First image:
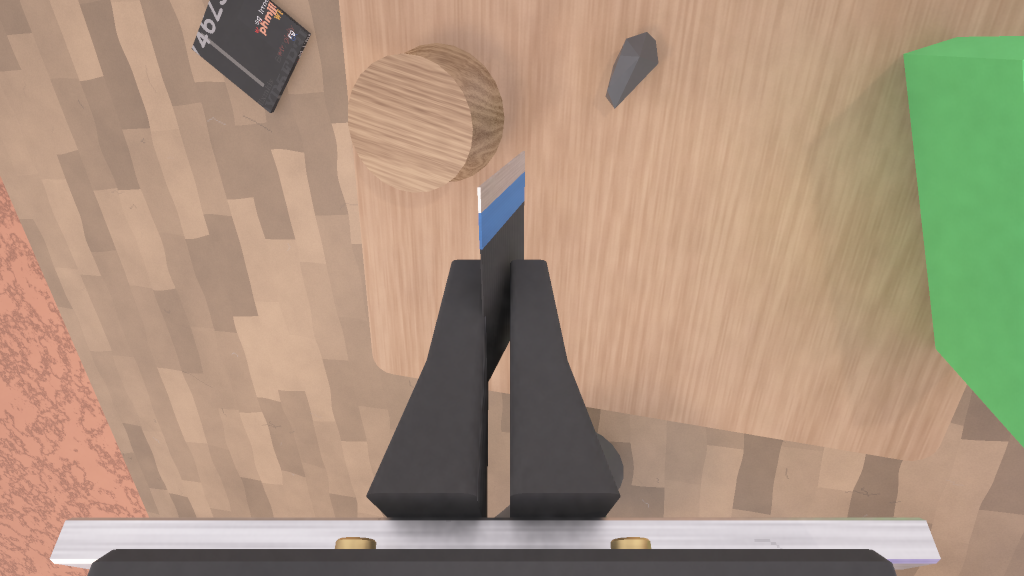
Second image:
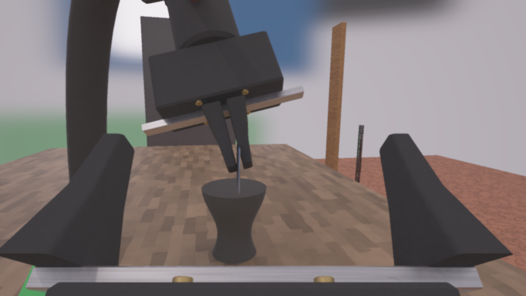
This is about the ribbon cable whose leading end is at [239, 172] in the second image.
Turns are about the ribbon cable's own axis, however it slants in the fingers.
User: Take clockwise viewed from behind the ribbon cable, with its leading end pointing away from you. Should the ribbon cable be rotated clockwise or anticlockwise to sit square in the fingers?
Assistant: clockwise
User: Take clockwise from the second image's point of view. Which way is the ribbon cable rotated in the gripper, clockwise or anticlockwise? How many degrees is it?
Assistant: clockwise, 15°
